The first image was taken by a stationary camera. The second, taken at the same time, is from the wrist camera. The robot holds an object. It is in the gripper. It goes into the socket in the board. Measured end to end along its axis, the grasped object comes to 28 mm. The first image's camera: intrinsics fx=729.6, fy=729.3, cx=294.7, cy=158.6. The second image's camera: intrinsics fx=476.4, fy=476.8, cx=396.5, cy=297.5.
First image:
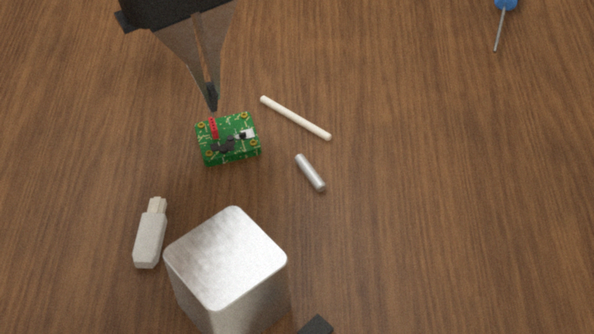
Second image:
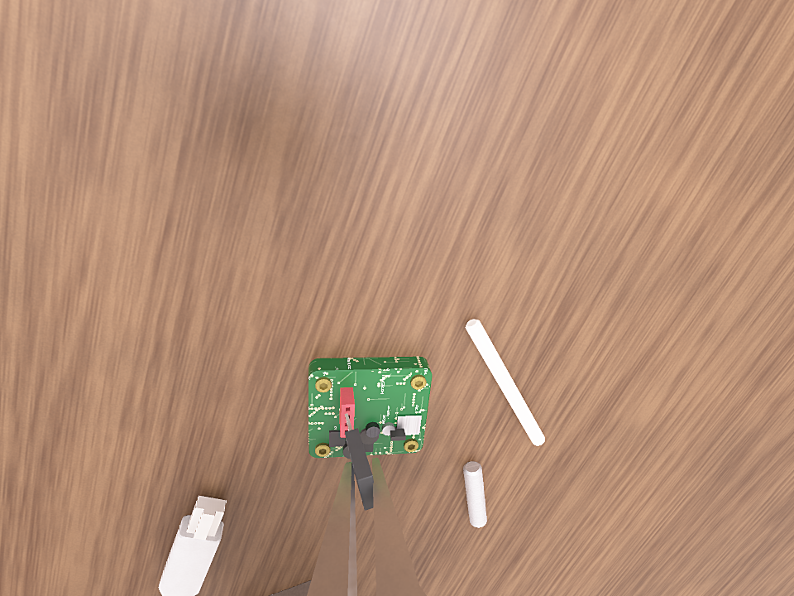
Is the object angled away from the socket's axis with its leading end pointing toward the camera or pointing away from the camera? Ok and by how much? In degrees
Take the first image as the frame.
away, 3.8°
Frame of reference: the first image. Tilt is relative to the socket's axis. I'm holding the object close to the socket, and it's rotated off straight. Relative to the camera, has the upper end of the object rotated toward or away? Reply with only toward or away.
toward
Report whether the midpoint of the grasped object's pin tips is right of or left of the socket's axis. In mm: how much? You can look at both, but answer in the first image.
left, 0.5 mm
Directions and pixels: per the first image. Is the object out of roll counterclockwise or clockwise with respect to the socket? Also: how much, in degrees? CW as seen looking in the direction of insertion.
counterclockwise, 11.4°
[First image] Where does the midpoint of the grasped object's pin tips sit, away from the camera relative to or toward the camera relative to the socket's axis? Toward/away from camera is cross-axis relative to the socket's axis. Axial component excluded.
away
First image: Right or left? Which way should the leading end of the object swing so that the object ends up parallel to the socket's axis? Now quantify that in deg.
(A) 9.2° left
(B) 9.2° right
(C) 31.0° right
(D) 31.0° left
B
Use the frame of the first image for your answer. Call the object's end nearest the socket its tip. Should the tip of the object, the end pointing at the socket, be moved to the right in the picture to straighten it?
Yes
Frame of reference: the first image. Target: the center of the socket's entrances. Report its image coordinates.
(212, 123)
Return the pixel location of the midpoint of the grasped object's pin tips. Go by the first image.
(210, 113)
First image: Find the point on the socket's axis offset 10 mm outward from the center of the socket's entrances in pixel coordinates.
(211, 115)
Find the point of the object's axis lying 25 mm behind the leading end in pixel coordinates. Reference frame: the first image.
(211, 91)
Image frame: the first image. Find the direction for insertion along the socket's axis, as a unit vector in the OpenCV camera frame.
[0.04, 0.65, 0.76]
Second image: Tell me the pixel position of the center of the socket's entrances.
(347, 421)
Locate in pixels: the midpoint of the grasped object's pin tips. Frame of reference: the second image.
(348, 425)
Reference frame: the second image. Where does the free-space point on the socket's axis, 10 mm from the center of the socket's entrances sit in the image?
(349, 440)
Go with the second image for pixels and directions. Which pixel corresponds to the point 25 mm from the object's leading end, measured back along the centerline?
(366, 484)
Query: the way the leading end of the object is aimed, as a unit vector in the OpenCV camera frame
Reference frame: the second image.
[-0.29, -0.50, 0.81]
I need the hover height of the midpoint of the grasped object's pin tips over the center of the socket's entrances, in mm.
7.6 mm
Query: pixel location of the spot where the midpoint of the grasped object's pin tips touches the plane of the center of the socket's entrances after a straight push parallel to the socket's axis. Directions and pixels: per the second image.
(347, 410)
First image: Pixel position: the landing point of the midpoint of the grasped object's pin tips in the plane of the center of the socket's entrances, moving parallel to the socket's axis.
(211, 119)
